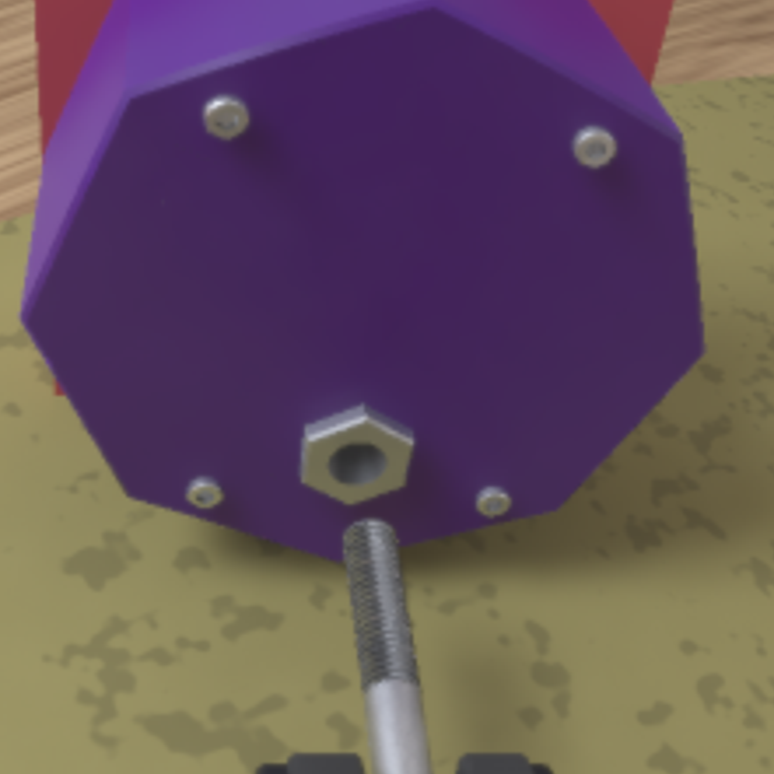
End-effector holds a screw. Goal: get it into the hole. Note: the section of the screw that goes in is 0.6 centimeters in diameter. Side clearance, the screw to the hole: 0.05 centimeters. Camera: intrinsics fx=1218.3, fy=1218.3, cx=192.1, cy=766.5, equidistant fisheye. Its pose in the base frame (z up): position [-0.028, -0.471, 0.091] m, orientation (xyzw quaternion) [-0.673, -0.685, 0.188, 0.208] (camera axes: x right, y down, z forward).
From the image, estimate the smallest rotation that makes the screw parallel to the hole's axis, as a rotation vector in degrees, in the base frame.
[0, 0, 0]
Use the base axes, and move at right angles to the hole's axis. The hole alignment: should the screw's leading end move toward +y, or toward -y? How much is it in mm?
0.0 mm
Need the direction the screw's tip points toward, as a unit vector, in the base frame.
[-1.00, -0.03, 0.00]
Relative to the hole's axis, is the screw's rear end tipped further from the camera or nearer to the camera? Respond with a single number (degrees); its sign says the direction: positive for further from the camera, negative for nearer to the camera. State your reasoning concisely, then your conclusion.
Tip at (368, 536)
20 mm back along its center line: (390, 683)
If it were straight, that would be at (389, 683)
The difference has a component of 0.1 px further from the camera
At about 5.89 px/mm, that's 0.1 / 5.89 = 0.0 mm
Its rear end leans asin(0.0 / 20) = 0° that way
Answer: 0
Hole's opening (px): (357, 464)
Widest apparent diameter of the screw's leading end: 53 px
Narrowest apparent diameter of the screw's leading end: 35 px
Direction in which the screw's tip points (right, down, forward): [-0.02, -0.84, 0.54]
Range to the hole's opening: 14.2 cm
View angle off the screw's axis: 47°
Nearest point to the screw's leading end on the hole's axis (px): (368, 537)
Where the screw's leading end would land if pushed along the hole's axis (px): (357, 463)
